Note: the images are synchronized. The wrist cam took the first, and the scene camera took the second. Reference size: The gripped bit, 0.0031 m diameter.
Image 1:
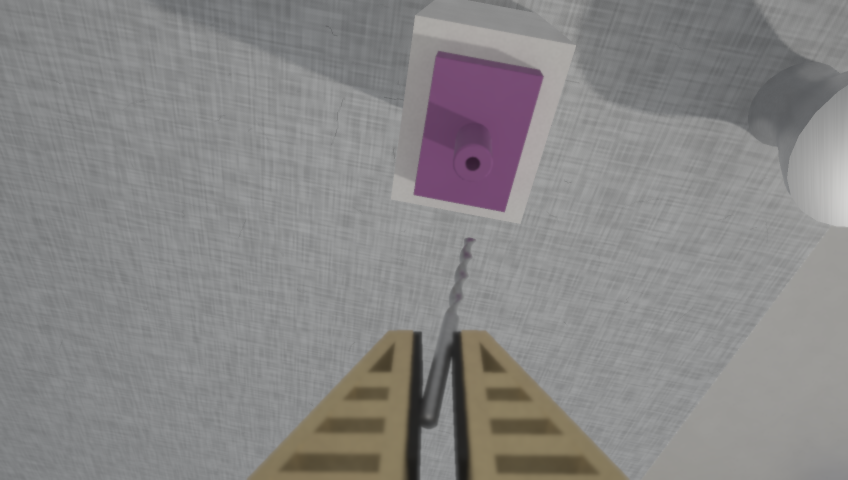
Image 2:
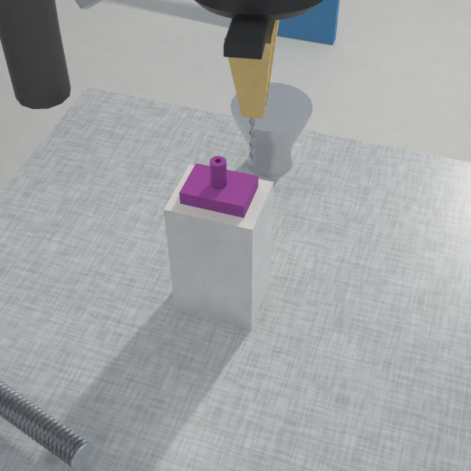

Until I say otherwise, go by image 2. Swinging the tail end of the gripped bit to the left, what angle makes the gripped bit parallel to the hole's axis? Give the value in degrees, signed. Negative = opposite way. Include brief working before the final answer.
Leading end at (252, 159)
20 mm back along its center line: (252, 132)
If it were straight, that would be at (252, 129)
The difference has a component of 0.7 px to the left
At about 1.94 px/mm, that's 0.7 / 1.94 = 0.4 mm
Its tail end leans asin(0.4 / 20) = 1° that way, so its leading end points to the right
Answer: -1
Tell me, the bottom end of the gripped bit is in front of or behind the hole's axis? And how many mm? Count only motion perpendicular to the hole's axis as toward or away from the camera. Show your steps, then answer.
Image 2: leading end at (252, 159), hole at (218, 160)
Image 1: leading end at (470, 240), hole at (472, 163)
Let g be the gap along the axis, d the offset away from image 2's camera, and s the offset to the right in image 2
s ≈ 18.5 mm
In image 2 it looks 0.2 mm out along the axis: 0.77 g + 0.64 d - 0.02 s = 0.2
In image 1 it looks -0.1 mm across the axis (right is positive): 0.99 d + 0.14 s = -0.1
Solving: g = 3.0 mm, d = -2.7 mm
Answer: in front, 2.7 mm
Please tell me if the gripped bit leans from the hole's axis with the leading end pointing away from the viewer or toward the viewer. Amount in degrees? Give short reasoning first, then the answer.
If it were straight, the gripped bit would be seen about 50° from end-on
It's seen about 44° from end-on
Its tail end leans 50 - 44 = 6° toward the viewer, so its leading end points away from the viewer
Answer: away, 6 degrees
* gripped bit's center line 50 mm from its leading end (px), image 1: (431, 405)
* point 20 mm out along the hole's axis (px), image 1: (471, 202)
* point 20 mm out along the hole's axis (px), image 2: (217, 131)
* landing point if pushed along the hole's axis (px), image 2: (252, 163)
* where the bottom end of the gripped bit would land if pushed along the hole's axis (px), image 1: (470, 233)
